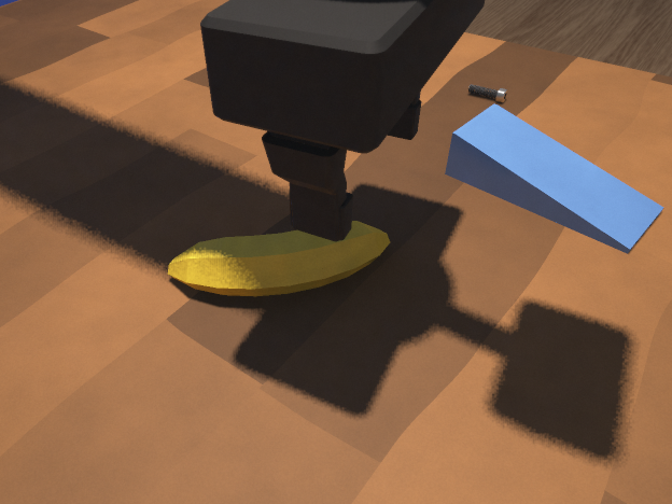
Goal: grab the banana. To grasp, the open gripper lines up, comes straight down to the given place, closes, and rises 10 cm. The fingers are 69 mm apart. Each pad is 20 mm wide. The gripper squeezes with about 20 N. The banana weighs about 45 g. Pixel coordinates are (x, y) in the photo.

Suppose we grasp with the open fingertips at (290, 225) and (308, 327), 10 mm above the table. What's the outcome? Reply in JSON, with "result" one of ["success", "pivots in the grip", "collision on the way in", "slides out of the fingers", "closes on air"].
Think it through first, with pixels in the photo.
Way in: clear.
The fingers overlap it by 16 mm from their tips.
Width at the pads: 30 mm
Once gripped, the pads press on it head-on.
Weight: about 45 g
Center of mass: (283, 259), 7 mm horizontally from the middle of where it's gripped
The pads can hold that.
Answer: {"result": "success"}
